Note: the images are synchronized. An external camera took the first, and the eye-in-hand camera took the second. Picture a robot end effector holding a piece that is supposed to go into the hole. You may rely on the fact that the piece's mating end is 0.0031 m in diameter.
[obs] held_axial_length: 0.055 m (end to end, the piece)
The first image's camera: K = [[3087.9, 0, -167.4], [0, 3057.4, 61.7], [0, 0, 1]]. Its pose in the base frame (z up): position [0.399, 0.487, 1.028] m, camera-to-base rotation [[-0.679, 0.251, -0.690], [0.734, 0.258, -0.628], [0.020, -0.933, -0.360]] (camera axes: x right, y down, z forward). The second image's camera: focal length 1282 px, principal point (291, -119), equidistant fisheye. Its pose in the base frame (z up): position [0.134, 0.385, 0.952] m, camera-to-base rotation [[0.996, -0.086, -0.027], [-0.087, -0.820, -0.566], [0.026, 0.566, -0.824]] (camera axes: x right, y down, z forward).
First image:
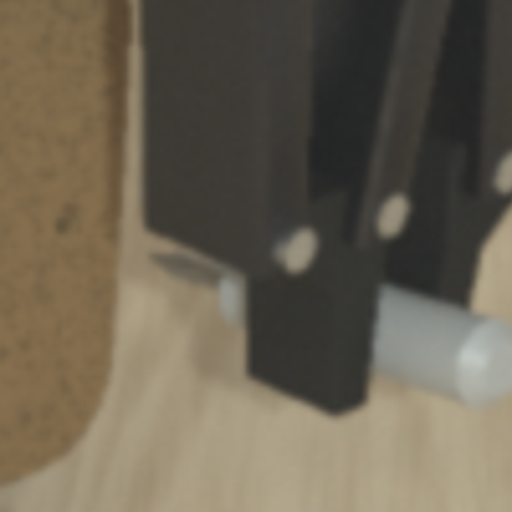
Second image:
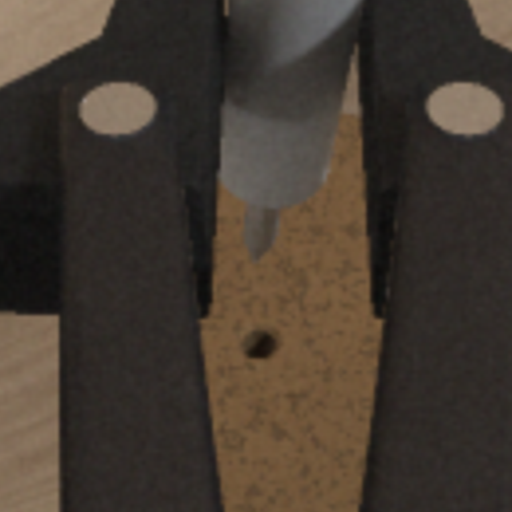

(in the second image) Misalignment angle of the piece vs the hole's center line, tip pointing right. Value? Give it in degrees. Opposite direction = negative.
-5.4
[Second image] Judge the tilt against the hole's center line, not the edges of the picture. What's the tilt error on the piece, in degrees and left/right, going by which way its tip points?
5.4° left
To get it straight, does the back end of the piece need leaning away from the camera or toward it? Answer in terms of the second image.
Away from the camera
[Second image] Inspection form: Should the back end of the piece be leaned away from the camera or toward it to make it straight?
The back end should be leaned 8.1° away from the camera.
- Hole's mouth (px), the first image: (68, 220)
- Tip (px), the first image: (149, 256)
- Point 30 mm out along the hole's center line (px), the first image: (256, 301)
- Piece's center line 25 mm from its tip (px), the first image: (298, 303)
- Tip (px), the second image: (255, 261)
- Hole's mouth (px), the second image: (258, 340)
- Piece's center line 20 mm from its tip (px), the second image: (274, 140)
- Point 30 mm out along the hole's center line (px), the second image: (252, 142)
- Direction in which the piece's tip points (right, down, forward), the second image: [-0.10, 0.74, 0.67]
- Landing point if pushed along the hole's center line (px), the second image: (258, 340)
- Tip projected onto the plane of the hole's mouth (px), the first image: (68, 221)
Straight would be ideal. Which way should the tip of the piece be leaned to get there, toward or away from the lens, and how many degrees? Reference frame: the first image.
Toward the lens, 8.9°
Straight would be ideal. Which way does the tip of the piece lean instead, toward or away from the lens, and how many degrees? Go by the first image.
Away from the lens, 8.9°
